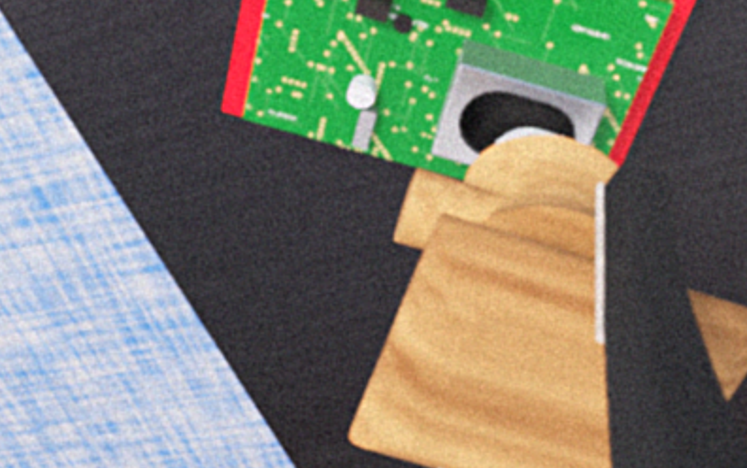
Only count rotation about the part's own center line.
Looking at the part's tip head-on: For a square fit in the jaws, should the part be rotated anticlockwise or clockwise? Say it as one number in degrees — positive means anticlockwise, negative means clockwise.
9

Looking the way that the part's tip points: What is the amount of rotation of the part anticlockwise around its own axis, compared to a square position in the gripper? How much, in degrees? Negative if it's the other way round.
9
